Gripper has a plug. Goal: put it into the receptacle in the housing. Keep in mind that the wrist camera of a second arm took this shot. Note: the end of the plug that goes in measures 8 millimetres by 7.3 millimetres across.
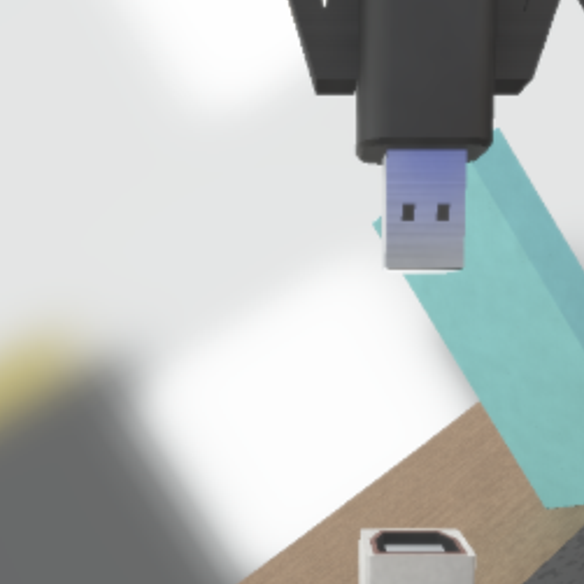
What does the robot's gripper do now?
It's lined up and straight, so guide it straight in.
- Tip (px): [419, 271]
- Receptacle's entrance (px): [414, 541]
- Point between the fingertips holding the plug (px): [420, 87]
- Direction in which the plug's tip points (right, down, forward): [0.00, 0.99, 0.13]
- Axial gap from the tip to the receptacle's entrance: 29.6 mm
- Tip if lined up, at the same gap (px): [419, 271]
